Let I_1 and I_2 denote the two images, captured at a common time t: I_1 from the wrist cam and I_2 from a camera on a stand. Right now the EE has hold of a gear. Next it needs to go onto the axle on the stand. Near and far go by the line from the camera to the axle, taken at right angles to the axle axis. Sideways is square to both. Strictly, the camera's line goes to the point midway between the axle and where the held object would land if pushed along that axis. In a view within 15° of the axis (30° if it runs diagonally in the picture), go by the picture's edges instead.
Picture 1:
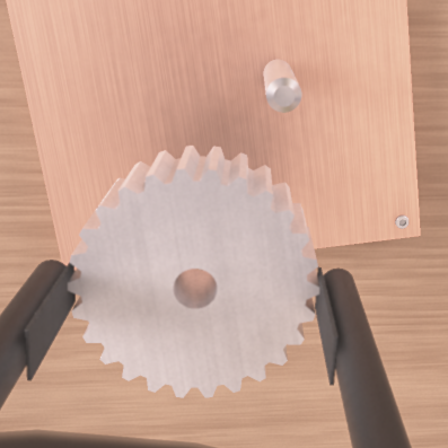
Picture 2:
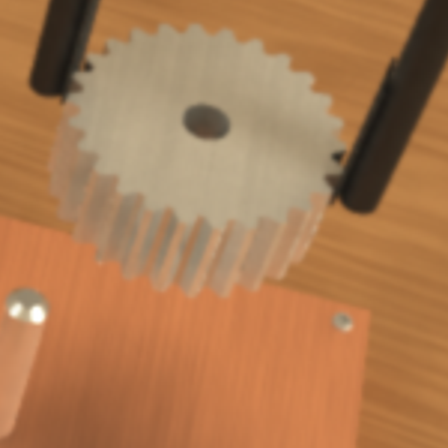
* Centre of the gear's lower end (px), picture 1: [202, 252]
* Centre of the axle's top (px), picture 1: [284, 96]
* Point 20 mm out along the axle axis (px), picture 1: [289, 112]
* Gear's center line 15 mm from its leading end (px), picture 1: [197, 279]
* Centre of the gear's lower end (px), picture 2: [181, 191]
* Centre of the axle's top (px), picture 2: [29, 298]
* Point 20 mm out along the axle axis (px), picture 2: [49, 229]
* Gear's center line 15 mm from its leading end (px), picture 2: [200, 139]
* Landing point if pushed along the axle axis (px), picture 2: [179, 195]
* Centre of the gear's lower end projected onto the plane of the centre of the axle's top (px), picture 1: [202, 250]
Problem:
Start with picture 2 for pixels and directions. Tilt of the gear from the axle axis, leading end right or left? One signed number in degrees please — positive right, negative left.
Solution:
0
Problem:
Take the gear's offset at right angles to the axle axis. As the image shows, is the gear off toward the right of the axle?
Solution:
Yes
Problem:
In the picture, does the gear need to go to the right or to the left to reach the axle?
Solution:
It needs to go to the left.
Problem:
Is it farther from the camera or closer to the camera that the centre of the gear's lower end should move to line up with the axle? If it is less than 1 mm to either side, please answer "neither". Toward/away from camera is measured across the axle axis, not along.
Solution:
Closer
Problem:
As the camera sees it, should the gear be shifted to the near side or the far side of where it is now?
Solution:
the near side
